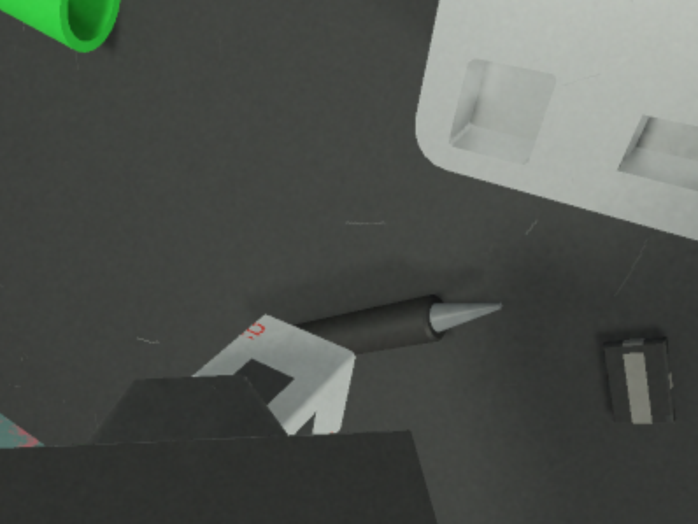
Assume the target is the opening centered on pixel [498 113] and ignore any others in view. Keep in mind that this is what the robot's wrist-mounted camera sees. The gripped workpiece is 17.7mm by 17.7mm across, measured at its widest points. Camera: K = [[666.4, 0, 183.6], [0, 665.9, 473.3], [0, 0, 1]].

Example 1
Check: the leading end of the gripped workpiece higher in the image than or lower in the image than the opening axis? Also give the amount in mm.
lower, 12.3 mm
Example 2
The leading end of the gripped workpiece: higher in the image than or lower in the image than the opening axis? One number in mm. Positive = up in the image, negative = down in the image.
-12.3
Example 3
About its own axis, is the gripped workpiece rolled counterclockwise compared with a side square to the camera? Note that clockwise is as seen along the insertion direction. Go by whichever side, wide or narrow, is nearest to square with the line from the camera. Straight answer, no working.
yes
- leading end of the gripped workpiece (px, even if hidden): (304, 371)
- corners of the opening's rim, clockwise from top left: (469, 57), (558, 75), (527, 166), (447, 145)
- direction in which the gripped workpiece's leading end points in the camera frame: [0.63, -0.60, 0.50]
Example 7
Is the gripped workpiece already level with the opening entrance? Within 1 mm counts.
no
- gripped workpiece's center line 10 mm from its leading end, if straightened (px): (271, 405)
